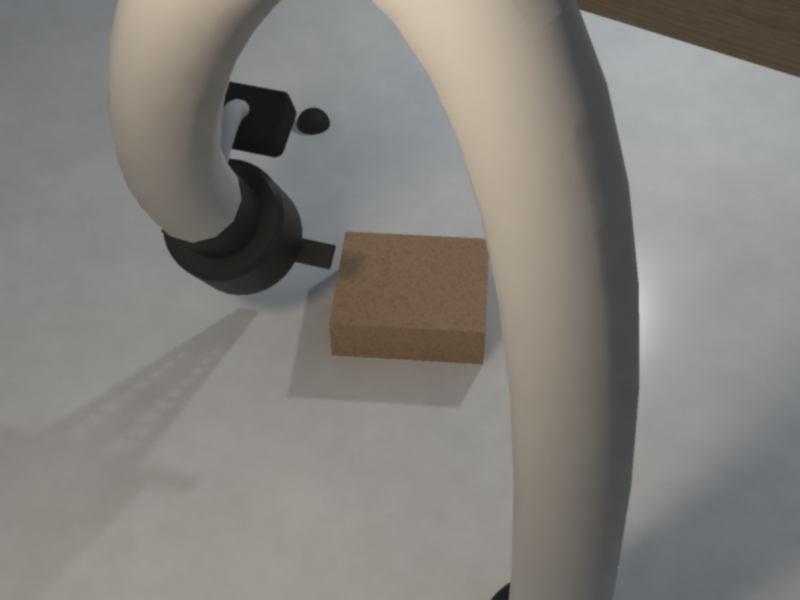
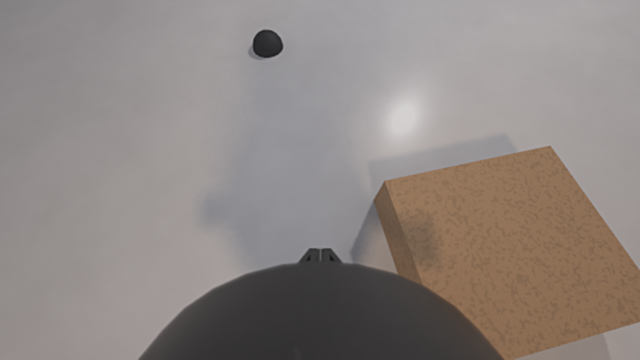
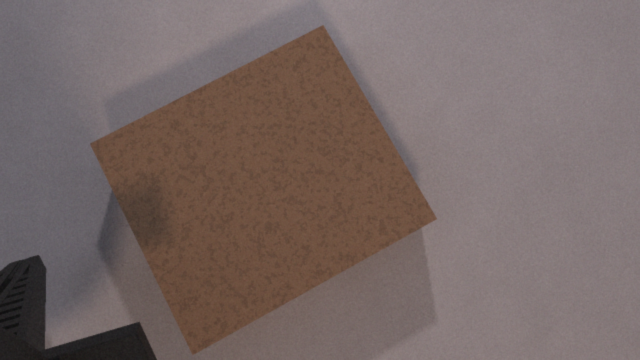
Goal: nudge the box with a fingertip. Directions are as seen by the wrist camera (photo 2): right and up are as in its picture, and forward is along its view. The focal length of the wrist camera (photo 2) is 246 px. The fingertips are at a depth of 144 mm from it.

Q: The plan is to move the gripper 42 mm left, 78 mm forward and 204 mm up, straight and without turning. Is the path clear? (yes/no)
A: yes

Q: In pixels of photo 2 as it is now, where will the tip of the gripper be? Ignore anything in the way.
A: [273, 1]

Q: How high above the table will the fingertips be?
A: 39 mm
